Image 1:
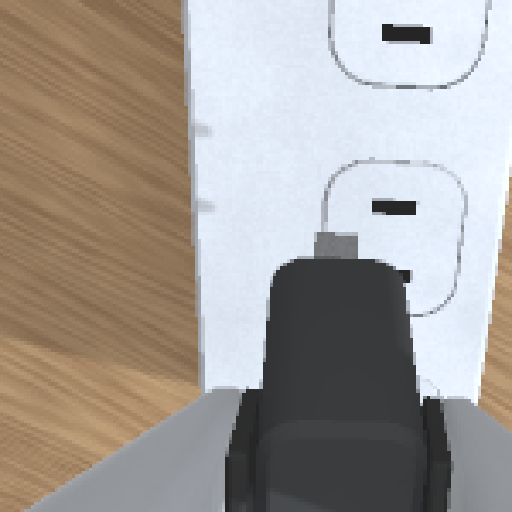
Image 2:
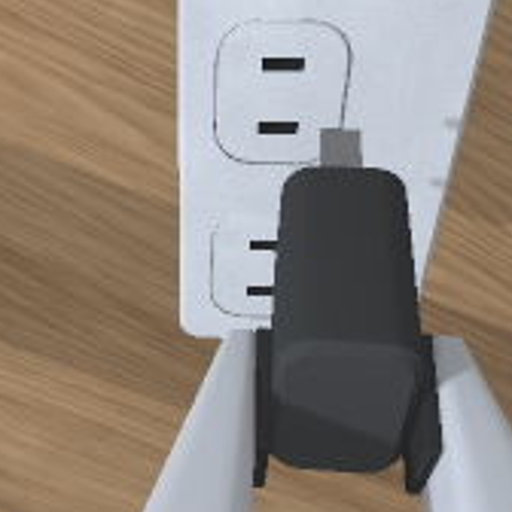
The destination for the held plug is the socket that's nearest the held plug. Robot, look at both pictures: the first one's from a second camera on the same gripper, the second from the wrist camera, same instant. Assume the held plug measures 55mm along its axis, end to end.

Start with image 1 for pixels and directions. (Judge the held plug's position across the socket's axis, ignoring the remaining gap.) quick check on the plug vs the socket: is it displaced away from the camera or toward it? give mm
toward the camera, 3 mm
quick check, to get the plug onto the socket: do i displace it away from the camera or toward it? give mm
away from the camera, 3 mm
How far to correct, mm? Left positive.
-9 mm
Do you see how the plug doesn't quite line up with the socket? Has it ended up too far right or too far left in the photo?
It's ended up too far left.
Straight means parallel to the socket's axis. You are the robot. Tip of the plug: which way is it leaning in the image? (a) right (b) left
b
